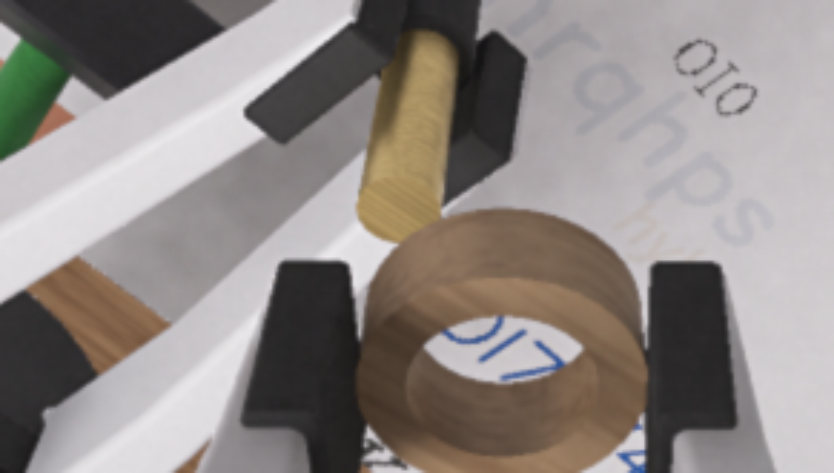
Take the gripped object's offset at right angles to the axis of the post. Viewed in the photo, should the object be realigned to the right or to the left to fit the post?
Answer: Left
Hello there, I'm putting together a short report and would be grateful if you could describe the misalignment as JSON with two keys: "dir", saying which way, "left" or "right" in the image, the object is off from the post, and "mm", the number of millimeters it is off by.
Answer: {"dir": "right", "mm": 12.5}
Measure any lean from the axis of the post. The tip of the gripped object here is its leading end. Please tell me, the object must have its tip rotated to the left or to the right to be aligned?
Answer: To the right.
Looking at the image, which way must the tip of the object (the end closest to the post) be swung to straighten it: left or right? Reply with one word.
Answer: right
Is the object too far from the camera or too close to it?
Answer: Too close to the camera, by 2.3 mm.
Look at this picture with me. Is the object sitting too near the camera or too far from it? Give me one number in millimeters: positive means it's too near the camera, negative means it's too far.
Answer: +2.3 mm
